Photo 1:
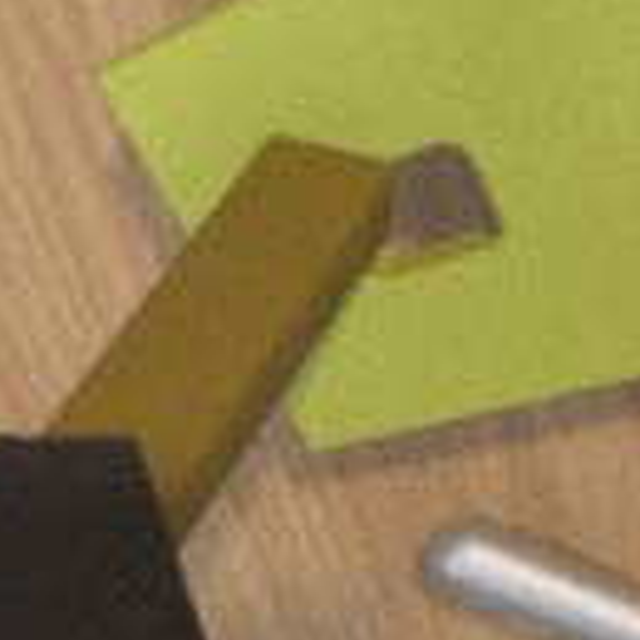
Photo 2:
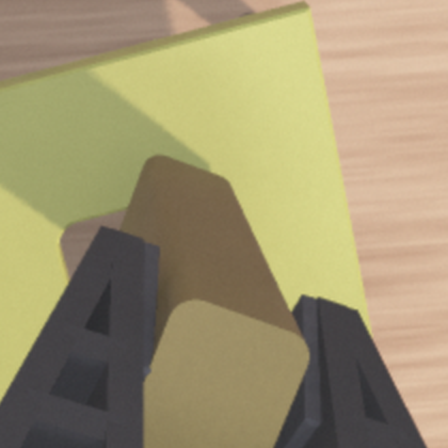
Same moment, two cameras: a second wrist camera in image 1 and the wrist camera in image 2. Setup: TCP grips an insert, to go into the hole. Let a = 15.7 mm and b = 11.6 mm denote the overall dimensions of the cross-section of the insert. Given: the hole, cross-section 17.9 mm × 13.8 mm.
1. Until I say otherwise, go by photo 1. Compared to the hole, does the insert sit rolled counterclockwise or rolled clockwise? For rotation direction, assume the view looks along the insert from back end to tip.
clockwise
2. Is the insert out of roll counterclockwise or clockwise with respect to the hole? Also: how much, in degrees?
clockwise, 34.0°
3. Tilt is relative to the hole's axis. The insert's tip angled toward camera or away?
toward
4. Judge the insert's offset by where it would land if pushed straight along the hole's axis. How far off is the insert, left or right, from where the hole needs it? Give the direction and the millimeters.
9.7 mm left
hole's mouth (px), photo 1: [410, 217]
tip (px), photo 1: [325, 191]
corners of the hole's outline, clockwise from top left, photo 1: [314, 191], [460, 136], [510, 245], [366, 289]
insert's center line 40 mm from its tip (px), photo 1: [164, 416]
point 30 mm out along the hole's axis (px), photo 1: [321, 376]
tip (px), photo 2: [170, 226]
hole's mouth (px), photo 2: [123, 282]
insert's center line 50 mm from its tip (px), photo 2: [193, 327]
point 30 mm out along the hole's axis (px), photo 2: [135, 365]
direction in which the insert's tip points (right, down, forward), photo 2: [0.01, -0.35, 0.94]
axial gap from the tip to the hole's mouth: 2.5 mm
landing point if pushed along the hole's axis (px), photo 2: [169, 220]
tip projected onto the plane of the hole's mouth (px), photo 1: [332, 179]
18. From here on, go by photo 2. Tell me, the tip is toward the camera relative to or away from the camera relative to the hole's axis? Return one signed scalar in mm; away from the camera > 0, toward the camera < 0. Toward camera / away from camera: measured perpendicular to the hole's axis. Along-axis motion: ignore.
-6.6
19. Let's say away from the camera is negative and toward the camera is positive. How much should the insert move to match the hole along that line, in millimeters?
-6.6 mm
